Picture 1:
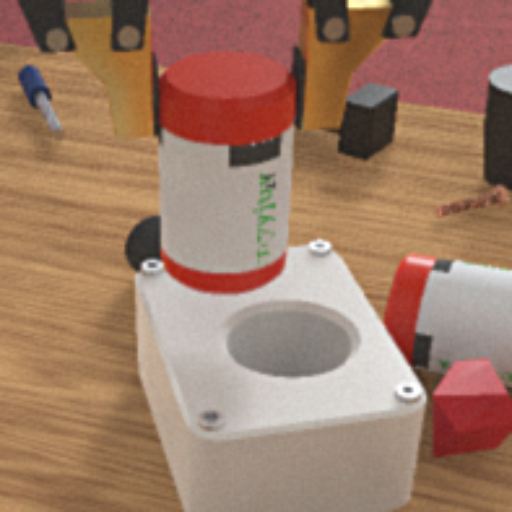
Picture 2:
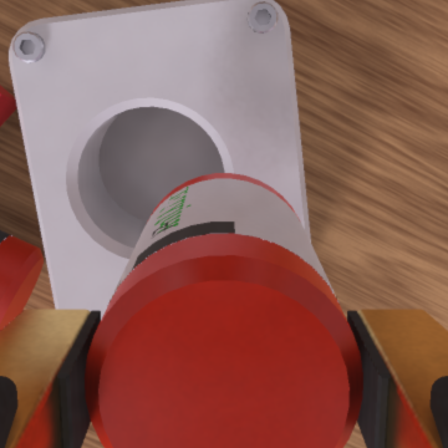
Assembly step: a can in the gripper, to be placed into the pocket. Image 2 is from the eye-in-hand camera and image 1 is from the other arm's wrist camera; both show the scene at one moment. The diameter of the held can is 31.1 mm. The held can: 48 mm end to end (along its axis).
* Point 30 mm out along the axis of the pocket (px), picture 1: [296, 227]
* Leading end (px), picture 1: [224, 267]
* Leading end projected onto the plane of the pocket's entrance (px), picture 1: [223, 319]
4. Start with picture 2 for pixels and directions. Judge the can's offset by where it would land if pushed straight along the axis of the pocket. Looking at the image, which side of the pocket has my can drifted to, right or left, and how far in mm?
Right, 18 mm
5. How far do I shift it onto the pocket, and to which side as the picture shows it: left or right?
18 mm to the left
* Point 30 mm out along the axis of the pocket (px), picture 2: [126, 222]
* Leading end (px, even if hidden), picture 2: [224, 250]
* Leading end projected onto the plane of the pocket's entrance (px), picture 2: [224, 226]
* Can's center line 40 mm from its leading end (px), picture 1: [226, 108]
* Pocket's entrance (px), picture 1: [289, 337]
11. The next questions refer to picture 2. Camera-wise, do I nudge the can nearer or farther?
nearer
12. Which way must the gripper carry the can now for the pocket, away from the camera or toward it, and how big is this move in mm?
Toward the camera, 6 mm.
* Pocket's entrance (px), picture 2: [150, 182]
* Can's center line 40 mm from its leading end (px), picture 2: [224, 361]
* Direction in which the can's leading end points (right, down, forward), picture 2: [0.00, -0.18, 0.98]
